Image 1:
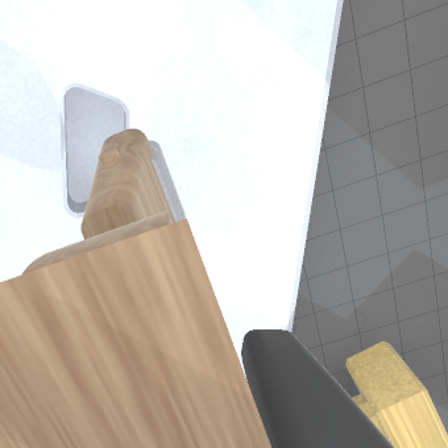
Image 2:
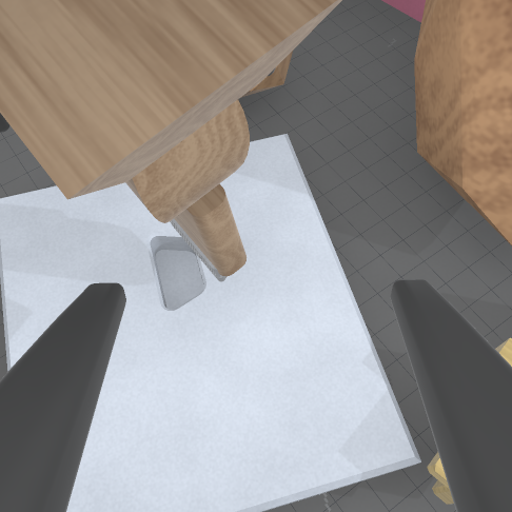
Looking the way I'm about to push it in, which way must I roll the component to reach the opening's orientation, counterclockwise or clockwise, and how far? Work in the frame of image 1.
Clockwise, 22°.
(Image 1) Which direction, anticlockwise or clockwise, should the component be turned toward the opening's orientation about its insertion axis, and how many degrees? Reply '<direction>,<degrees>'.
clockwise,22
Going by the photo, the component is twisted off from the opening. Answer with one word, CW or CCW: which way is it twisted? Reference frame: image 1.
CCW
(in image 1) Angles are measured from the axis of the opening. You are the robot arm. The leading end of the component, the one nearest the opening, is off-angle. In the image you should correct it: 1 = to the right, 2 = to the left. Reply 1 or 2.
2
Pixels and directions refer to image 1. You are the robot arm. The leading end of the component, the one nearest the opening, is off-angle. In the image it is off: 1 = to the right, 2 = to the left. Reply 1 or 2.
1
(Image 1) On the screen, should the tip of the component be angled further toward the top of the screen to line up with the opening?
No
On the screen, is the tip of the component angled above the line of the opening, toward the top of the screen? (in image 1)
Yes
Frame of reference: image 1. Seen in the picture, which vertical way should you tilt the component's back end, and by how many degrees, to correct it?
Up, 7°
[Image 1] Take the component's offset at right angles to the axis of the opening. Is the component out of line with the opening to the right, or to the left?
right
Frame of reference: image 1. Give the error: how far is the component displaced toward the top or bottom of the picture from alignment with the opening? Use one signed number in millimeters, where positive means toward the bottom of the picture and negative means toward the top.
+2.9 mm
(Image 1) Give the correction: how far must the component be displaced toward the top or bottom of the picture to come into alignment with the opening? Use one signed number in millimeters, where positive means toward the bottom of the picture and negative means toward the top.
-2.9 mm
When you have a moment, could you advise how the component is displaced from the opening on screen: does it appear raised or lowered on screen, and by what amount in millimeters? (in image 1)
Lowered, 2.9 mm
